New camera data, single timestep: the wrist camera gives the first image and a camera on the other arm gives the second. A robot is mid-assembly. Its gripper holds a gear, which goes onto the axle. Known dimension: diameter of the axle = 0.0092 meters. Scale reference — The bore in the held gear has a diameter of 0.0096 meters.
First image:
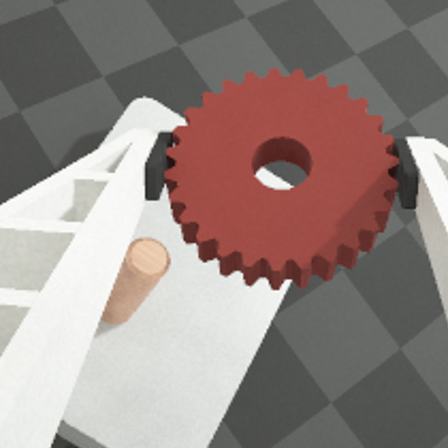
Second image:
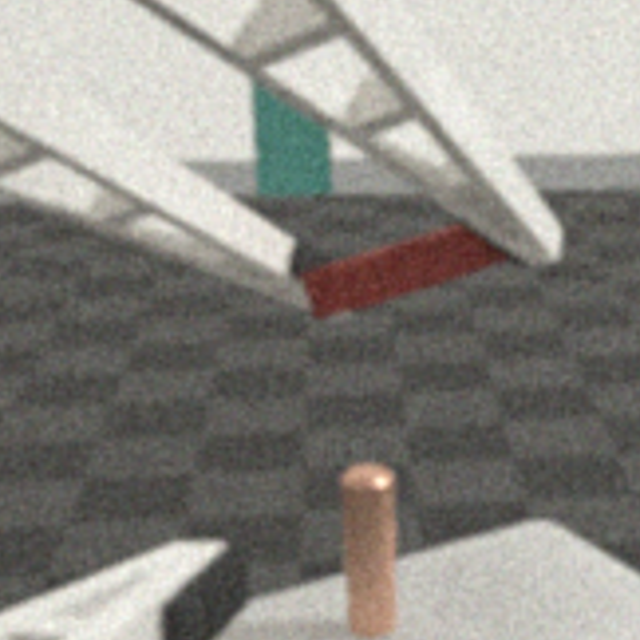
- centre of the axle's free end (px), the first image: (149, 256)
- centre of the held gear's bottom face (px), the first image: (281, 186)
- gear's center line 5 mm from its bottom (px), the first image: (281, 171)
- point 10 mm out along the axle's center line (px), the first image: (162, 237)
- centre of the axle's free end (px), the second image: (366, 472)
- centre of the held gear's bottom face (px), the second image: (419, 285)
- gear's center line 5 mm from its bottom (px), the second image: (410, 257)
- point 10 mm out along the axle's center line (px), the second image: (364, 421)
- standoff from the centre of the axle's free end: 37.2 mm
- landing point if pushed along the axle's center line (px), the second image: (424, 486)
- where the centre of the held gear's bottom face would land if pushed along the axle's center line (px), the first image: (210, 266)

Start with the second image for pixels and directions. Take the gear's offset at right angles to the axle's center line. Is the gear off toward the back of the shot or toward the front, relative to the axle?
Toward the front

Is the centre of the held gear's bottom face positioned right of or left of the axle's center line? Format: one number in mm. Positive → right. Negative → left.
10.2

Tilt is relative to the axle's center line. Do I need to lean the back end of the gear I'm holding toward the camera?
Yes.

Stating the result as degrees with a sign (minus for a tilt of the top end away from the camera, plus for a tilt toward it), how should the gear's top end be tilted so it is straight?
+14°

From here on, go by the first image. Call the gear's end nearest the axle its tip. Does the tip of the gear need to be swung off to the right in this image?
No.

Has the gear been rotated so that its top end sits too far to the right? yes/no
no
